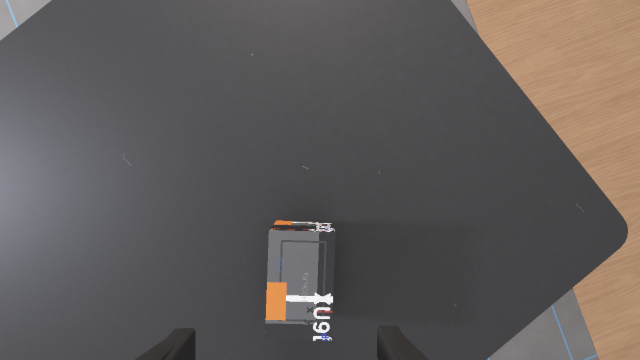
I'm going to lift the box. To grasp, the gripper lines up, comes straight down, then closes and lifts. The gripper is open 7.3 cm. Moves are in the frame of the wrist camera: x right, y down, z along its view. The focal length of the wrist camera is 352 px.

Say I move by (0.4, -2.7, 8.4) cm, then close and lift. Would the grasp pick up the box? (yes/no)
yes

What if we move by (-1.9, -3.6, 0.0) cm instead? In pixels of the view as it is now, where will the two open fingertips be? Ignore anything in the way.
(149, 254) and (331, 252)

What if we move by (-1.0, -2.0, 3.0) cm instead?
(197, 274) and (346, 272)
